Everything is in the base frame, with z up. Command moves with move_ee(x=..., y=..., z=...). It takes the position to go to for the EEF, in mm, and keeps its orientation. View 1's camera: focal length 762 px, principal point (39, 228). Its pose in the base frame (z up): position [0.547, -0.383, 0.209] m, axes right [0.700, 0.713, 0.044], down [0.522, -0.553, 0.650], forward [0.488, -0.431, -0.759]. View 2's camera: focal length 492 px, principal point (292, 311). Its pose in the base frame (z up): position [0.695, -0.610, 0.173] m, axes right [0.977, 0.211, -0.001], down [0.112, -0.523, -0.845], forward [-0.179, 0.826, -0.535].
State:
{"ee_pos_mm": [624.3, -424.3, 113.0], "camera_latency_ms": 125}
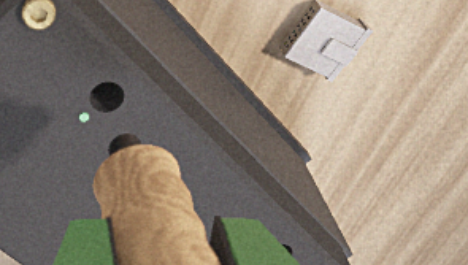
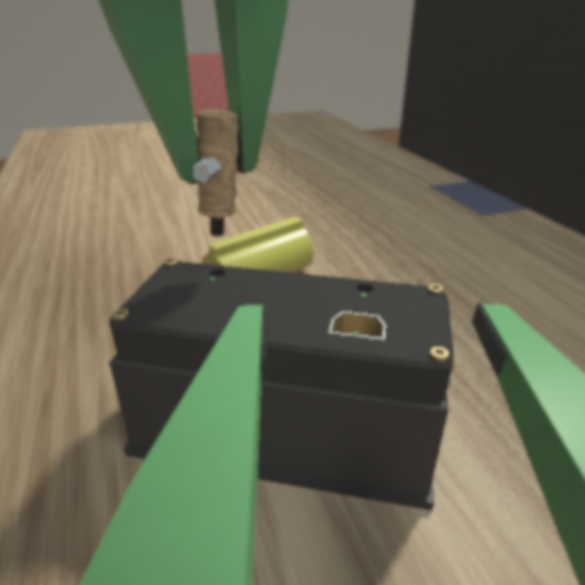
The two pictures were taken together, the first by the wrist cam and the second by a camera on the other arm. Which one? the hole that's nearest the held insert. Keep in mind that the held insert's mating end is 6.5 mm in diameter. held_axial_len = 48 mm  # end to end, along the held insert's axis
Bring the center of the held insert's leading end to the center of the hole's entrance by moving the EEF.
move_ee(x=623.3, y=-425.2, z=94.8)
